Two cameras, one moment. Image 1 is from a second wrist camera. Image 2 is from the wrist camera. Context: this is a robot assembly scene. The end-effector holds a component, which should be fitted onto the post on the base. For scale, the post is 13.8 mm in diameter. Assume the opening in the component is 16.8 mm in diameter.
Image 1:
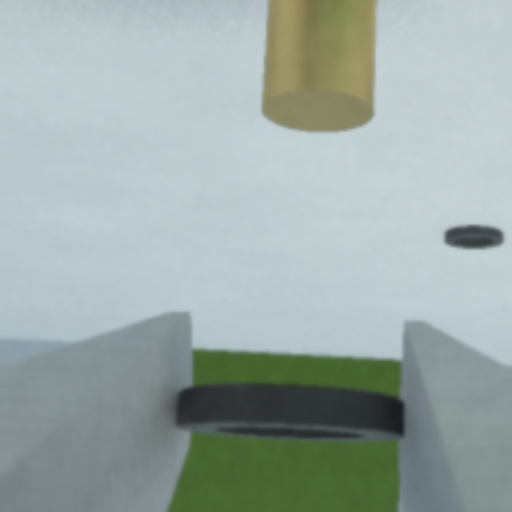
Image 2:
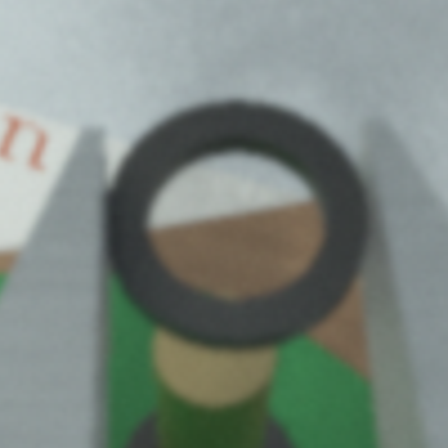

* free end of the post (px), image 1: [317, 112]
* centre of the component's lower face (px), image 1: [291, 396]
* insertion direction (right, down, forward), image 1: [0.05, -0.96, 0.29]
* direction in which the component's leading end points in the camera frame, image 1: [0.04, -0.96, 0.28]
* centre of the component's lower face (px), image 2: [236, 232]
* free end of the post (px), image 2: [215, 348]
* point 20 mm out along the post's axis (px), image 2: [218, 285]
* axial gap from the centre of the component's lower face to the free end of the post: 34.3 mm
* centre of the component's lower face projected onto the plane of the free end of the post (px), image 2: [228, 348]
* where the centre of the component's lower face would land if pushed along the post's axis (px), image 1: [305, 111]
